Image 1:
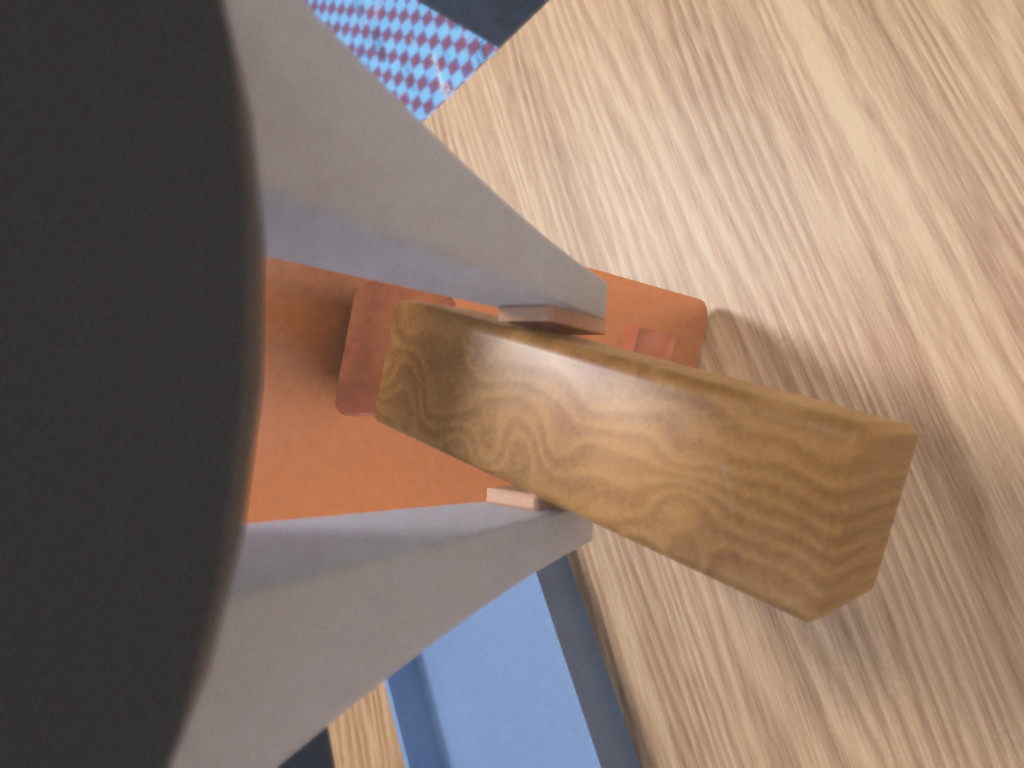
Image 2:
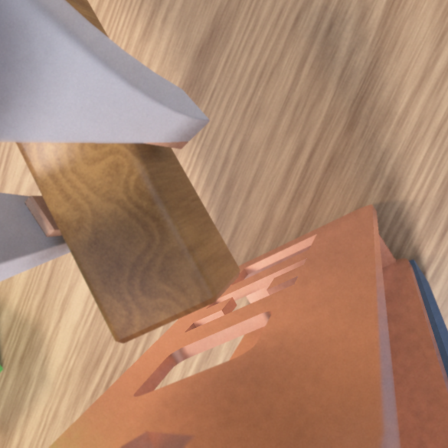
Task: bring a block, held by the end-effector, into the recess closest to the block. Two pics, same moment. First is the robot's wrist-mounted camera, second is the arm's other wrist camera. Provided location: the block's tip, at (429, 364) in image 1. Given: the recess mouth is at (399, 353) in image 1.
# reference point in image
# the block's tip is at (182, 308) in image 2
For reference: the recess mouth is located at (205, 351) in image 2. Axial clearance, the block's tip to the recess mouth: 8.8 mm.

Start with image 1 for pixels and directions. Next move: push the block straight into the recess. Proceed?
Yes. It's lined up and straight, so guide it straight in.
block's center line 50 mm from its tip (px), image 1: (662, 446)
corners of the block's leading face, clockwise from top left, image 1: (397, 302), (479, 316), (457, 417), (374, 416)
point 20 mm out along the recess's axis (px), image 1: (470, 378)
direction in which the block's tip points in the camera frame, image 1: [-0.72, -0.24, 0.65]
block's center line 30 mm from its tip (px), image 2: (109, 172)
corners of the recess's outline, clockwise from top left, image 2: (171, 352), (275, 307), (251, 351), (127, 401)
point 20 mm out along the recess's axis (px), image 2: (153, 256)
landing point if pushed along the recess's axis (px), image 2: (205, 351)
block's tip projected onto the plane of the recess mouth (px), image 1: (400, 353)
